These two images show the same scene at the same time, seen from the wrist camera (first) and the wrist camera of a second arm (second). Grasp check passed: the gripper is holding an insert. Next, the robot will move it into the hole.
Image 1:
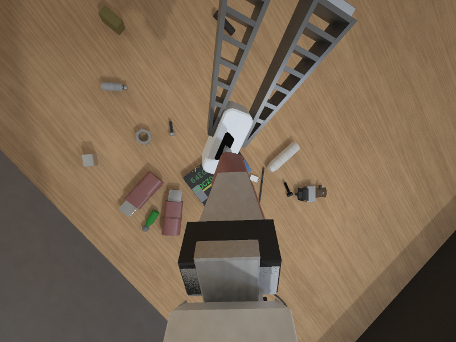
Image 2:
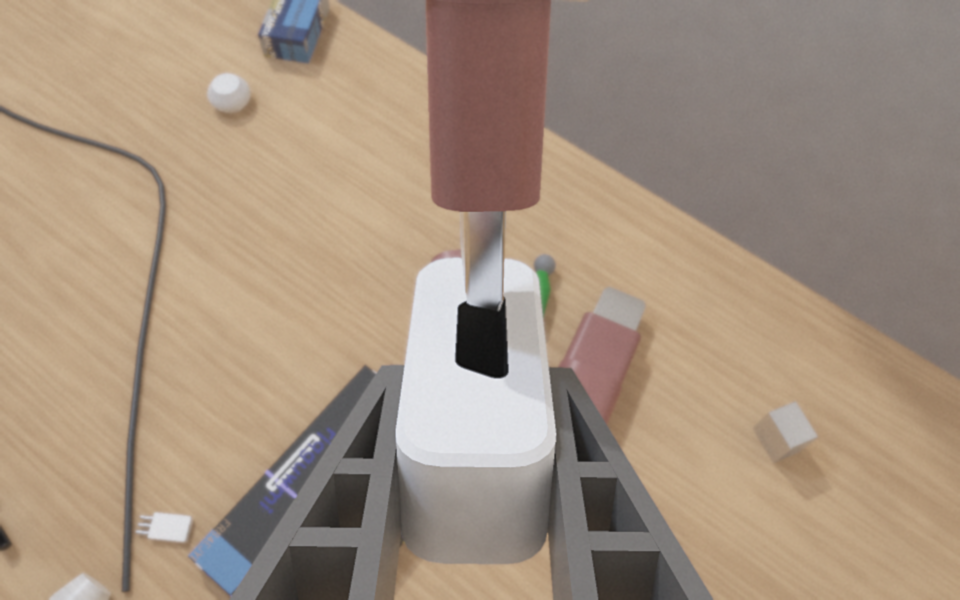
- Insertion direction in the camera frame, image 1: [-0.13, -0.55, 0.83]
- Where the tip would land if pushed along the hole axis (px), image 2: (479, 318)
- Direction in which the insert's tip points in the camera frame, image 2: [-0.01, 0.84, 0.54]
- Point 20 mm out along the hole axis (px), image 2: (483, 237)
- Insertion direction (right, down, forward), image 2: [-0.01, 0.84, 0.54]
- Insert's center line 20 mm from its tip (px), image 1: (226, 170)
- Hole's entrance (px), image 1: (224, 147)
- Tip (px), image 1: (224, 157)
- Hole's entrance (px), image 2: (481, 332)
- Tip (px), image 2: (479, 280)
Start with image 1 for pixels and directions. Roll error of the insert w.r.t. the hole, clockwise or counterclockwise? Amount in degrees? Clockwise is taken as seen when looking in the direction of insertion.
Counterclockwise, 4 deg
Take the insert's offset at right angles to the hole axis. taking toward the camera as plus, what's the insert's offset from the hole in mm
-4 mm
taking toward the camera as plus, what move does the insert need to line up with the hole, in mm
+4 mm
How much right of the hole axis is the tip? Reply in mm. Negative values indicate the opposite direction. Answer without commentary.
-2
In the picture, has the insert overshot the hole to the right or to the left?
It has overshot to the left.
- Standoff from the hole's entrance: 8 mm
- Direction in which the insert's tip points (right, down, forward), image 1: [-0.13, -0.55, 0.83]
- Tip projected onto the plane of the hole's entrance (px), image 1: (223, 152)
